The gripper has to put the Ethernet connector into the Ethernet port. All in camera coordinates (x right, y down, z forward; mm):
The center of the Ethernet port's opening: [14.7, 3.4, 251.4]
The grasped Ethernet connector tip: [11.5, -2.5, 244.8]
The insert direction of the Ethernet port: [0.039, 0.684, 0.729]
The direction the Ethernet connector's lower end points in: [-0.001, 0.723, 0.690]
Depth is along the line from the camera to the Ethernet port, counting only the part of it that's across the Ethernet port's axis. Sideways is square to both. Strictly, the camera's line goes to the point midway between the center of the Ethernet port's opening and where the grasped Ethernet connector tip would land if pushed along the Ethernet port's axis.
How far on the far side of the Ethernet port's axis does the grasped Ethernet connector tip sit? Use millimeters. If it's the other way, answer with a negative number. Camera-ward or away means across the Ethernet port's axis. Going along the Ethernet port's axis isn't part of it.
0
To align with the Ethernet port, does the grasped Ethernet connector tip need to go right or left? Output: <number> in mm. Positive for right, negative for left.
3
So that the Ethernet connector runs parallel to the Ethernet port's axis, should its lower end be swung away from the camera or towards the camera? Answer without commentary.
away
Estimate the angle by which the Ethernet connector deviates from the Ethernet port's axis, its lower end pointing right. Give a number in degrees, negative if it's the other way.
-2
